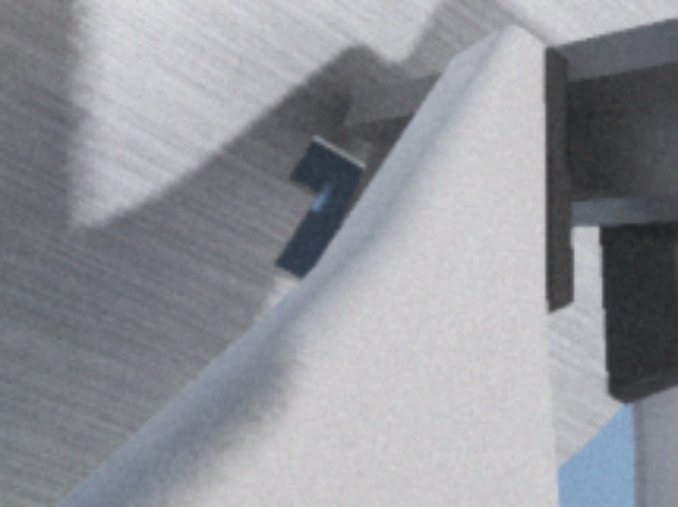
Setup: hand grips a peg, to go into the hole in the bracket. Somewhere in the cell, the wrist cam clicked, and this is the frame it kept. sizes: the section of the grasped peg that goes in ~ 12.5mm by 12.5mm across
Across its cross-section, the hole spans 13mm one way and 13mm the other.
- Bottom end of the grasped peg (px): (377, 174)
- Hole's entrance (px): (328, 221)
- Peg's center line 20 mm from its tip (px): (502, 157)
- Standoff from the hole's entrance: 4.2 mm
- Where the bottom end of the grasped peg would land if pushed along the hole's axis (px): (361, 163)
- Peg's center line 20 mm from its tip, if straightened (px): (469, 241)

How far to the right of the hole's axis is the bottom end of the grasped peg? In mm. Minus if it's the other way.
+3.9

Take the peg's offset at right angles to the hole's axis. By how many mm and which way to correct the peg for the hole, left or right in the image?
3.9 mm left

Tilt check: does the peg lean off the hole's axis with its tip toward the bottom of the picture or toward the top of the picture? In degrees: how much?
19° down

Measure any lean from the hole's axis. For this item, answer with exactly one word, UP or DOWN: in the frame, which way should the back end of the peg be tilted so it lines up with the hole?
DOWN

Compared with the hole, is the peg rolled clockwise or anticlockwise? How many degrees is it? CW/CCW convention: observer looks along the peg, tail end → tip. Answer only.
0°

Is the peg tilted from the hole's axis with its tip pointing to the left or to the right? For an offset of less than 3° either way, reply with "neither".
Left

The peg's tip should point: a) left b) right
b

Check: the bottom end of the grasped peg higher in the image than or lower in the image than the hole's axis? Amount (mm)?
5.7 mm higher

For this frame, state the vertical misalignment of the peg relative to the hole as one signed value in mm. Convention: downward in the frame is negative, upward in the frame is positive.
+5.7 mm
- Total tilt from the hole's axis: 23°
